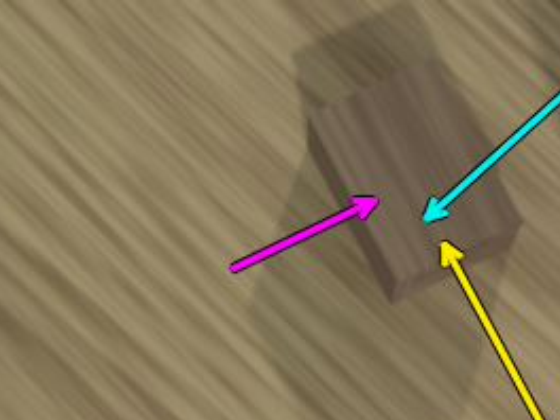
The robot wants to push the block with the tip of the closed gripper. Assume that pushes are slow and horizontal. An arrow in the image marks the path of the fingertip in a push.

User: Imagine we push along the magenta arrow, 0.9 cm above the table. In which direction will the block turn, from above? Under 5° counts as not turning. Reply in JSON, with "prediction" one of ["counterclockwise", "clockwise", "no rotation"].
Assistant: {"prediction": "no rotation"}

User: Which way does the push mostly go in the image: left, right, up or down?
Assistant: right
